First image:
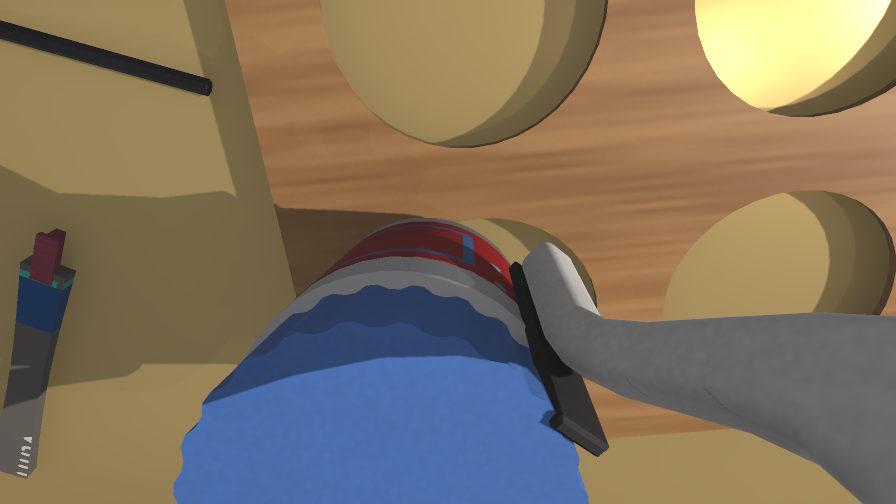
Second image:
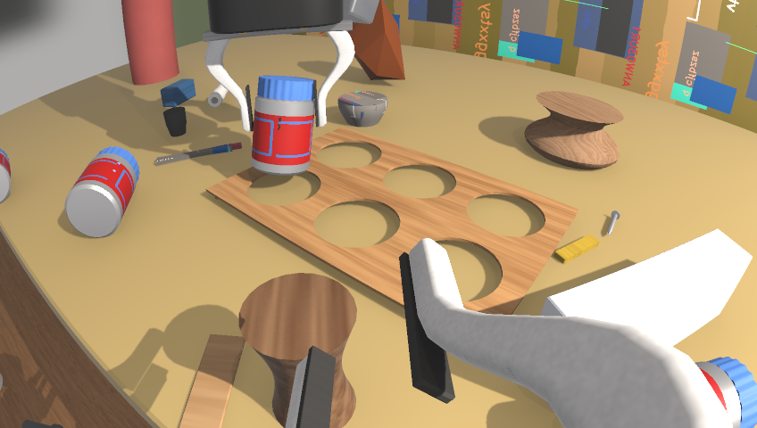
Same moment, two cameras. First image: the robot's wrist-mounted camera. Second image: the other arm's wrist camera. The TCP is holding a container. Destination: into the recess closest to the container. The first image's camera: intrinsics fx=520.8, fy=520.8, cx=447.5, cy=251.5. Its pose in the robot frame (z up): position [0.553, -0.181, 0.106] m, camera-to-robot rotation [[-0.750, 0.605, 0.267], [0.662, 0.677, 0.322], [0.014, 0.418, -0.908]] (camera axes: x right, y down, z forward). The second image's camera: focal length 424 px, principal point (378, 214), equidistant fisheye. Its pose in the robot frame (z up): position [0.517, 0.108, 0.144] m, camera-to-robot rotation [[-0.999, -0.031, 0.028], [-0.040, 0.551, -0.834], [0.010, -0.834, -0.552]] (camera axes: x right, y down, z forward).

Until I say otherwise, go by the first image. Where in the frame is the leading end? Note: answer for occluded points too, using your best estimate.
(427, 312)

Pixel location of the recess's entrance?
(485, 322)

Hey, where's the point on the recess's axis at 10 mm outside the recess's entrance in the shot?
(489, 348)

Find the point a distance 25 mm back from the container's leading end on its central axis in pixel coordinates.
(415, 361)

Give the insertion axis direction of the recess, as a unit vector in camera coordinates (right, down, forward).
[-0.01, -0.42, 0.91]

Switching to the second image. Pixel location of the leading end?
(280, 167)

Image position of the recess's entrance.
(283, 185)

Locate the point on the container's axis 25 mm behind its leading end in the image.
(282, 131)

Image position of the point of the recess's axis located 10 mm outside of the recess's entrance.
(282, 172)

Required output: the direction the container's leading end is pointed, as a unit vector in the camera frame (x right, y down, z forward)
[-0.14, 0.92, 0.37]

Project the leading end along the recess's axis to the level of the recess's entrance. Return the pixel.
(281, 175)

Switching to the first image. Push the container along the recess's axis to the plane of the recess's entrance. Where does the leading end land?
(427, 296)

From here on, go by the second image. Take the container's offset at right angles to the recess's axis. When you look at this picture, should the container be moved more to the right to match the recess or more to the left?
right

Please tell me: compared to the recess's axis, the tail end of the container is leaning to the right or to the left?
Right

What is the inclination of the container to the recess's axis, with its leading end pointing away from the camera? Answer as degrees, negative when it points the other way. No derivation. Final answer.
-9

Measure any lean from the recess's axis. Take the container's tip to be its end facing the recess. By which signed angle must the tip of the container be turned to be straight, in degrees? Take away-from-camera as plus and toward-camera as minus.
+9°

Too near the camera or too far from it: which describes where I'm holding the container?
Too far from it.
